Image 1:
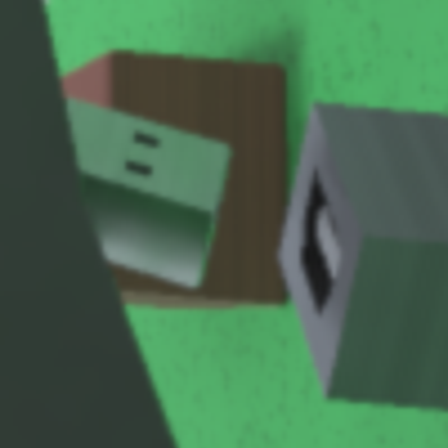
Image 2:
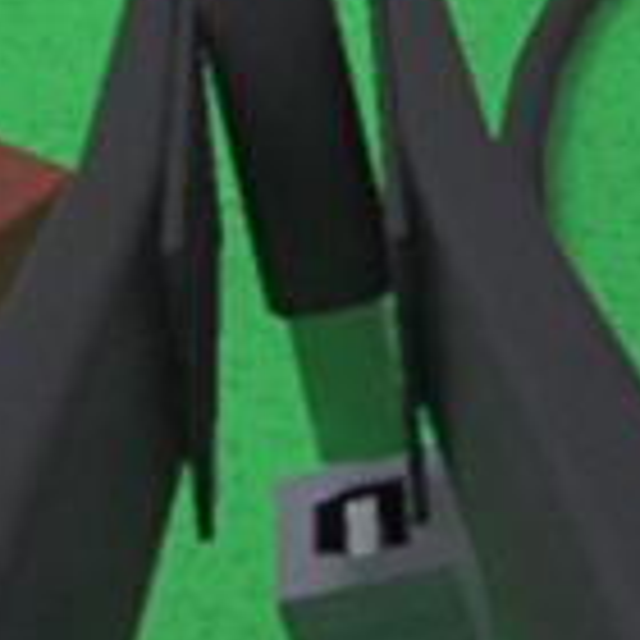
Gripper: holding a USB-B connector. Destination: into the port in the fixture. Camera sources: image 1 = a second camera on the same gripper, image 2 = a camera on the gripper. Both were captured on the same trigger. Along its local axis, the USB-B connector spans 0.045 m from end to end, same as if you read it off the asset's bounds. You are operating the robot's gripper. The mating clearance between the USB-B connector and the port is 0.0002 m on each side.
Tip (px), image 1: [214, 222]
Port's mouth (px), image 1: [318, 246]
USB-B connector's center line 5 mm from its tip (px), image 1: [142, 199]
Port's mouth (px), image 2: [360, 519]
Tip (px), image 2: [369, 444]
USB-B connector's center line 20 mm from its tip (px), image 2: [309, 192]
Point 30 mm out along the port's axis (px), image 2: [255, 201]
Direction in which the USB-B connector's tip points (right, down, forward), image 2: [0.23, 0.97, 0.08]
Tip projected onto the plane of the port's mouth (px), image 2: [396, 528]
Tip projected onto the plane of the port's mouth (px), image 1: [332, 233]
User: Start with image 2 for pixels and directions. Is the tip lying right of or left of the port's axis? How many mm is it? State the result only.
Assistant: 2.5 mm right
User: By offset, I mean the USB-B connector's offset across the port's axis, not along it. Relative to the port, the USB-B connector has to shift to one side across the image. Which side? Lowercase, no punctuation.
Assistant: left
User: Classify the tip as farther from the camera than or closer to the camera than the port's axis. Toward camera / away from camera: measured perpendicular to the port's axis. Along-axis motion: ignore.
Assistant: Closer
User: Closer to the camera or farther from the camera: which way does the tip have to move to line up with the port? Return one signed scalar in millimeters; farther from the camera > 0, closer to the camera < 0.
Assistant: 2.4
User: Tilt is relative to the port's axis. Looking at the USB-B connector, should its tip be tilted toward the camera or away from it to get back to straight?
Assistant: away
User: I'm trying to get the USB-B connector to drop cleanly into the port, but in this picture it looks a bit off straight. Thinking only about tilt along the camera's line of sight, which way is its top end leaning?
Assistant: Away from the camera
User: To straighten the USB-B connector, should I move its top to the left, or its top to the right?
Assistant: Top to the left
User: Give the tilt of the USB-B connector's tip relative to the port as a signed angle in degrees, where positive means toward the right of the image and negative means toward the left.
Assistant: -5°
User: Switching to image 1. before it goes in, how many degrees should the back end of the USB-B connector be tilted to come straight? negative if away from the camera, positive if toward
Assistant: +13°
